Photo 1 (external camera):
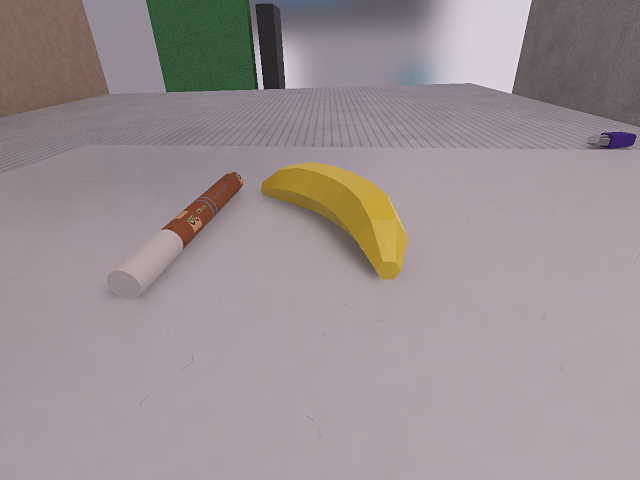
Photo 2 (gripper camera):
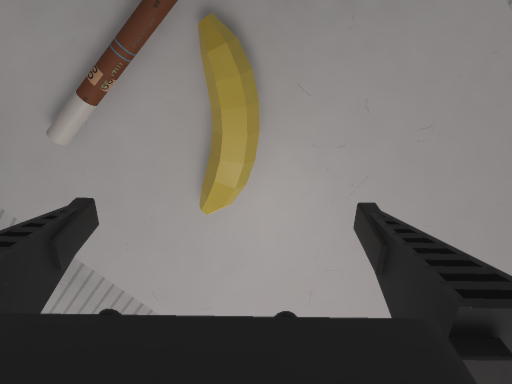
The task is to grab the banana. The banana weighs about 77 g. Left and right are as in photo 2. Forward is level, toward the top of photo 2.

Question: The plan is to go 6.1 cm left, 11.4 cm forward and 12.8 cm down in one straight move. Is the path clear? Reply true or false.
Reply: true
